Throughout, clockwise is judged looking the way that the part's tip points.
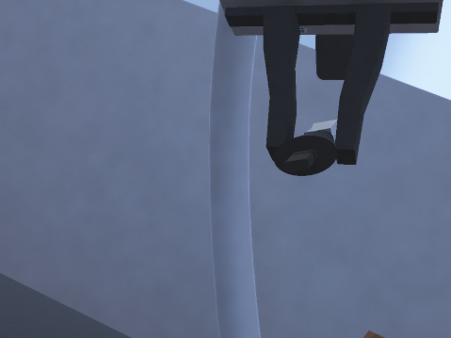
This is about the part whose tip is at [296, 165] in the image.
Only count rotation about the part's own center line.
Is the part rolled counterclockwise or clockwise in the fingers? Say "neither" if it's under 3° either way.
clockwise
